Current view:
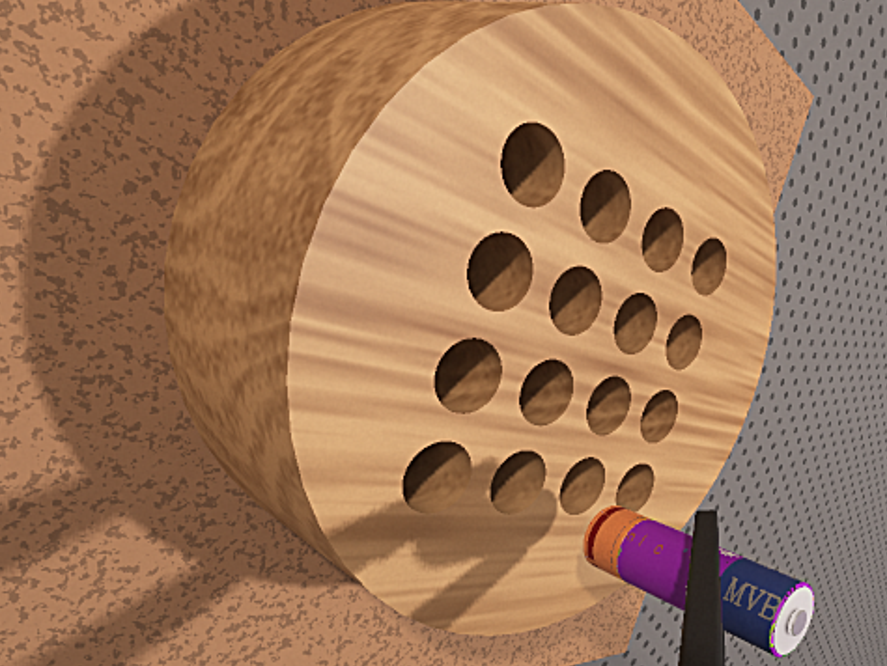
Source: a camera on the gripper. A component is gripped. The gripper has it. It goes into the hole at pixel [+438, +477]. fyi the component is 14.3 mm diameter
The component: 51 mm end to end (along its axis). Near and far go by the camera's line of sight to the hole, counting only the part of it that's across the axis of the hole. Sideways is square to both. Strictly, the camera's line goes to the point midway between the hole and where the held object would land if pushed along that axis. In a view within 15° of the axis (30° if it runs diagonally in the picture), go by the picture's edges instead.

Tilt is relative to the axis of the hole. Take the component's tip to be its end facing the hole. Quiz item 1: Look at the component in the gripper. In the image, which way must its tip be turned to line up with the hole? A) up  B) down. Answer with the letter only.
A

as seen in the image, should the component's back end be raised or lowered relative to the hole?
it should be lowered.

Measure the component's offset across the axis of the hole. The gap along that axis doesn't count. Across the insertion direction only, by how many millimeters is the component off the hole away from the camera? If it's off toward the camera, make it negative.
+34 mm

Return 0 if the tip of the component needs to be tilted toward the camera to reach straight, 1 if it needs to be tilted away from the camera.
0

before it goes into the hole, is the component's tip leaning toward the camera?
no

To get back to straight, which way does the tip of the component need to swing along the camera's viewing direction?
Toward the camera
